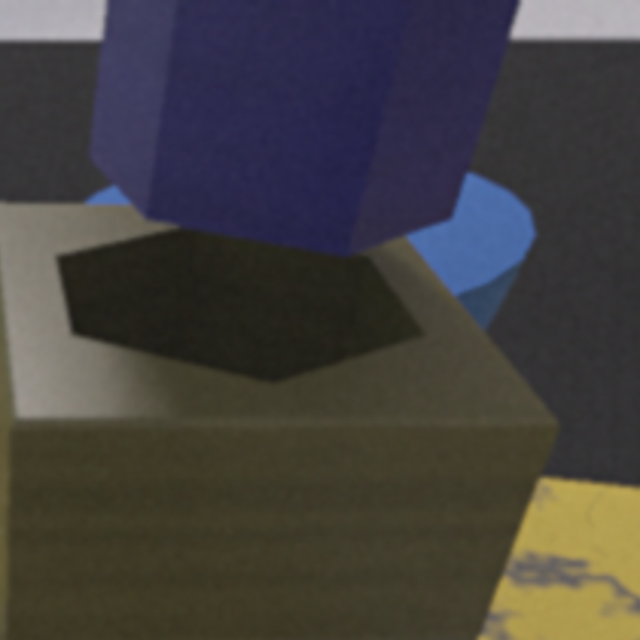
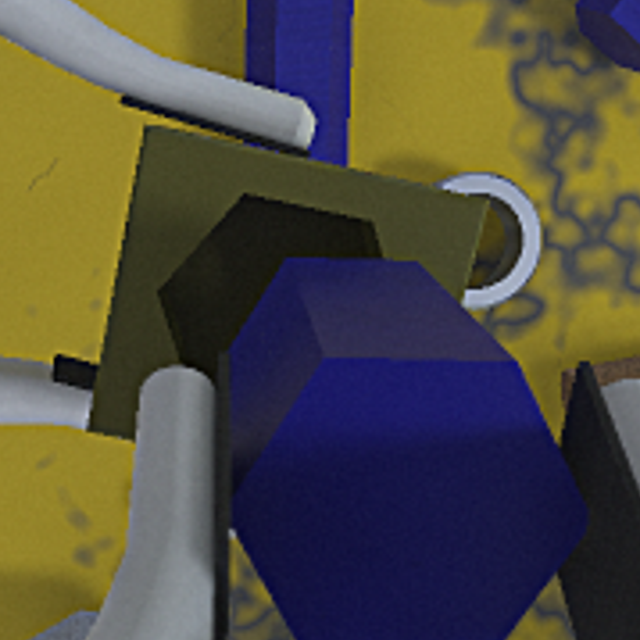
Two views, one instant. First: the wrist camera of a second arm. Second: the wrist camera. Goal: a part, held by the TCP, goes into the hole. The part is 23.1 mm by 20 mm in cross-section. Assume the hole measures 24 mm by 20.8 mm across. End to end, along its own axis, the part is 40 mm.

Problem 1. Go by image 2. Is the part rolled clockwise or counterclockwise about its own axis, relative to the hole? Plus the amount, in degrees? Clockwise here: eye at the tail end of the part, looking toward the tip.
10° counterclockwise

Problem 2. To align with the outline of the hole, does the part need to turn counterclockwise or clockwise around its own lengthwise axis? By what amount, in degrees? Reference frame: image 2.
10° clockwise

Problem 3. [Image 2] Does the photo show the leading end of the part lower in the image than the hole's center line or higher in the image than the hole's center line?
lower

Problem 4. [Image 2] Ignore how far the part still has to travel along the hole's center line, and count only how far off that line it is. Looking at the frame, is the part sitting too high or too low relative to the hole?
Too low

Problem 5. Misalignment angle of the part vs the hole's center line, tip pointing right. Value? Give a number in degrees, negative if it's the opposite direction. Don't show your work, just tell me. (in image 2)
0

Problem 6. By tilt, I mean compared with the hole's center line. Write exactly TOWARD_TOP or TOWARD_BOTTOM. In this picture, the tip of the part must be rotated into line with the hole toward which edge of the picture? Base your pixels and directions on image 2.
TOWARD_BOTTOM

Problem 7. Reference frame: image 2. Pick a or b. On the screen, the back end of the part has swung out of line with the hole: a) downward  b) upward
a
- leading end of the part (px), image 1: (266, 187)
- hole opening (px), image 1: (231, 293)
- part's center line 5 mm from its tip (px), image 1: (284, 99)
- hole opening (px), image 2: (283, 319)
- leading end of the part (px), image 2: (345, 370)
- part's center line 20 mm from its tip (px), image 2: (370, 429)
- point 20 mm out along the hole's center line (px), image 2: (297, 353)
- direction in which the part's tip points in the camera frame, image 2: [0.00, -0.33, 0.95]
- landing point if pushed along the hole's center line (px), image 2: (340, 362)
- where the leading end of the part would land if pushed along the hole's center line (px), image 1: (255, 255)

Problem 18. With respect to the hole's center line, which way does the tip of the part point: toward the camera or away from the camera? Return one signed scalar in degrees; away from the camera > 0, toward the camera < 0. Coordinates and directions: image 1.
-1
